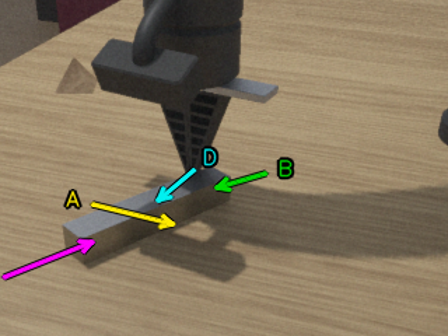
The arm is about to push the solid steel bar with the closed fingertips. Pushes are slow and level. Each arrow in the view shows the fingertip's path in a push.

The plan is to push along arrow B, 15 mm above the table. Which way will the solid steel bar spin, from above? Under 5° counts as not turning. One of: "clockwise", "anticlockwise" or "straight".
straight
